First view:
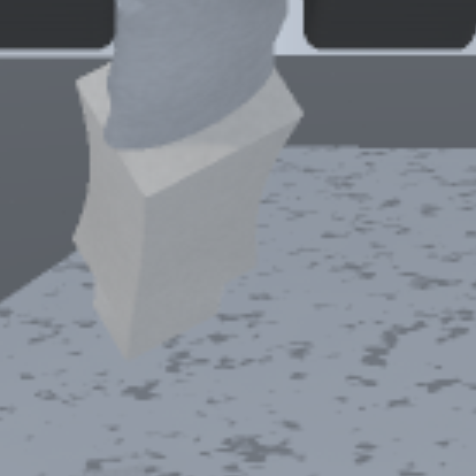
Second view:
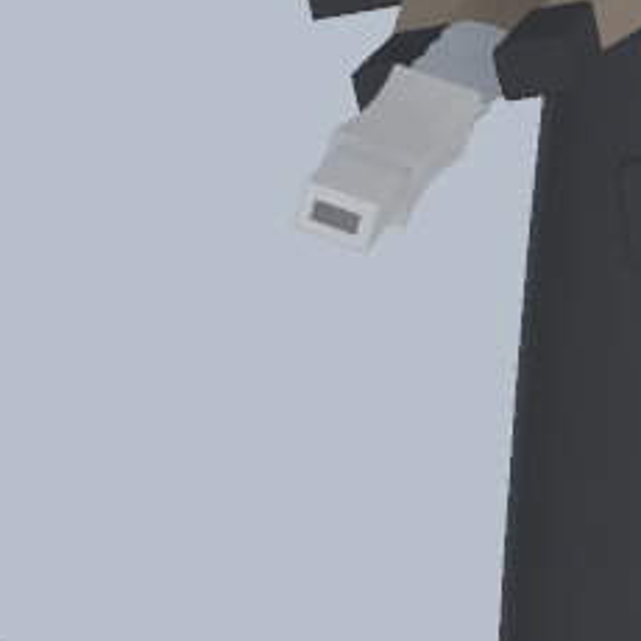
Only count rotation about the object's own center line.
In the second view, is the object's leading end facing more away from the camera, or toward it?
toward
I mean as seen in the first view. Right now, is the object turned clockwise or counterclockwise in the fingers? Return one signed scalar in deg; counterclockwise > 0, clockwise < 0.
29
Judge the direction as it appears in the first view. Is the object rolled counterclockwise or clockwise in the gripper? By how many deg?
29° counterclockwise
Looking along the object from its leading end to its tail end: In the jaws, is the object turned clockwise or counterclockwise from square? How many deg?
29° clockwise
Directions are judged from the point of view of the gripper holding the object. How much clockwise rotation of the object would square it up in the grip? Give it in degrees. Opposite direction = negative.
29
